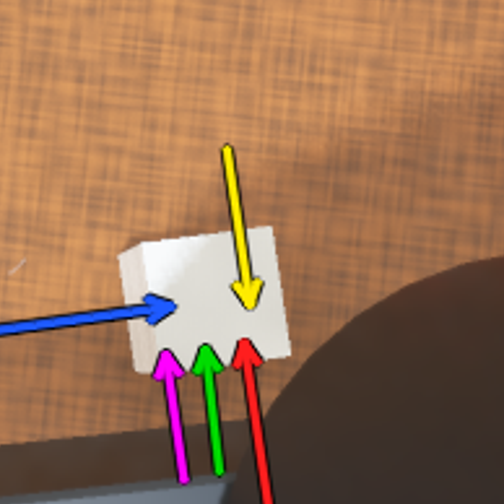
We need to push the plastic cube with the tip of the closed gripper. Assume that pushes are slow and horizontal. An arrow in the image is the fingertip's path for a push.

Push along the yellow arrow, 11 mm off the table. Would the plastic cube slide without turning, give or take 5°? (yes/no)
no
